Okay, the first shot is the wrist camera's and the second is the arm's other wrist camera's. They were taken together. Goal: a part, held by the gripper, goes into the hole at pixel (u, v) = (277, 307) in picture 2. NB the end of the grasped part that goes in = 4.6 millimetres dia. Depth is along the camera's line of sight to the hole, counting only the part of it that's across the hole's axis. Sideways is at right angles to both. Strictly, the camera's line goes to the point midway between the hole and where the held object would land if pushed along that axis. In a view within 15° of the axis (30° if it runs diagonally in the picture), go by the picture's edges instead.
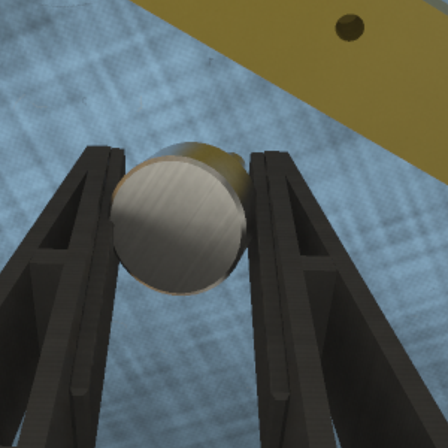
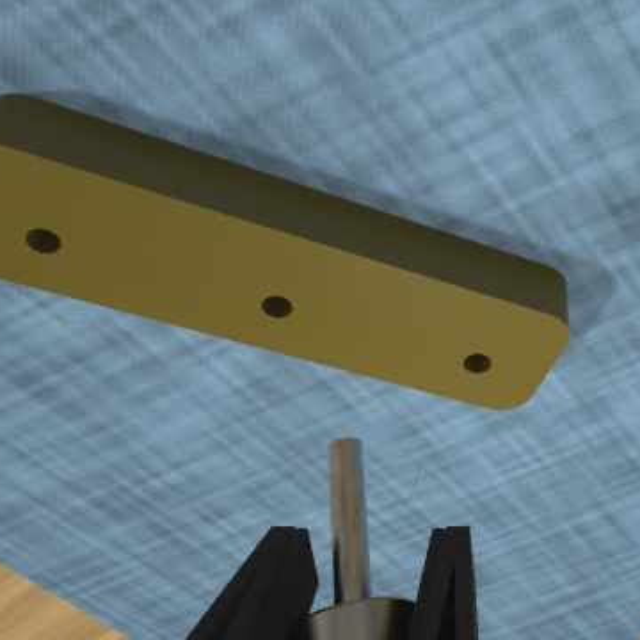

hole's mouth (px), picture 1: [349, 27]
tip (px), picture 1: [230, 167]
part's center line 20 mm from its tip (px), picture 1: [199, 200]
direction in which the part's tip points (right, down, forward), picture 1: [0.22, -0.12, 0.97]
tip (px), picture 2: [344, 444]
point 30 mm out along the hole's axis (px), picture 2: [232, 448]
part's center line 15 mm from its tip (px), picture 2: [351, 555]
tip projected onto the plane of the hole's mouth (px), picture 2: [381, 257]
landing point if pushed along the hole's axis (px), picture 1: [240, 71]

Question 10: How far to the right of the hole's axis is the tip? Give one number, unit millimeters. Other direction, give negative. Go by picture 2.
15.2

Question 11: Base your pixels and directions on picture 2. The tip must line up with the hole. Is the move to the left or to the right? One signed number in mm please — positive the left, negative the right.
15.2

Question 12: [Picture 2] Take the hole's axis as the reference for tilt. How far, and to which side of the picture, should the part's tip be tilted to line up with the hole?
14.2° to the right

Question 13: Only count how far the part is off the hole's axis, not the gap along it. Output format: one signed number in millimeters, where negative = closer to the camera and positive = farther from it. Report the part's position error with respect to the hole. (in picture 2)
-16.6

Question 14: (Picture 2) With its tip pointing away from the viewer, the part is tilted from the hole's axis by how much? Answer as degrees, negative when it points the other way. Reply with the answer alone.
-12.0

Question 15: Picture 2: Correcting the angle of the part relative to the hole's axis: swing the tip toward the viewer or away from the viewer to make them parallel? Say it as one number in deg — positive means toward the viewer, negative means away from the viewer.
-12.0

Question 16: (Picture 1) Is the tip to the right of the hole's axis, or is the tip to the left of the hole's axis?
left

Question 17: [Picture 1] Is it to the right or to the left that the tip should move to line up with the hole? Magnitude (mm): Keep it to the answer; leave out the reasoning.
21.3 mm right
